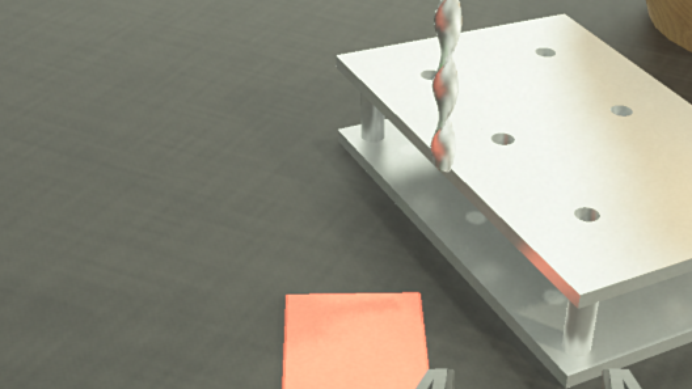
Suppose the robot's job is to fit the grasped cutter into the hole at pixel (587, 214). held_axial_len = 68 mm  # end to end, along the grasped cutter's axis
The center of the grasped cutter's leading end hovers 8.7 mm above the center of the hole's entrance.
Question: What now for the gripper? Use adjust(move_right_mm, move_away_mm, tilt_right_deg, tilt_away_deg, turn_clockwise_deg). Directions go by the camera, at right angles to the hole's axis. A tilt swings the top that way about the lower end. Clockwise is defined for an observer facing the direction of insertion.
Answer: adjust(24.8, 3.4, 1, -1, 0)
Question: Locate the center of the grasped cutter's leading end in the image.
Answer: [442, 165]
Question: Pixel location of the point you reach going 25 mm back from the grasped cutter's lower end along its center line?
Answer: [448, 18]
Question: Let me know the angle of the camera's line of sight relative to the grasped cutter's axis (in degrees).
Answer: 60°
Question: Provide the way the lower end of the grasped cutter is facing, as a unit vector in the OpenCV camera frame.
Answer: [-0.08, 0.77, 0.63]
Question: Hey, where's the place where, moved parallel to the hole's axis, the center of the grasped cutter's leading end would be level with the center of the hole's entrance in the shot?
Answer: [440, 210]
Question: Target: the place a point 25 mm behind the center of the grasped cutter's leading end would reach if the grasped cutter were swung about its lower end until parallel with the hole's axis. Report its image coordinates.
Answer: [449, 19]
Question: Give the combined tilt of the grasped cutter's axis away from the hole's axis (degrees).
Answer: 1°
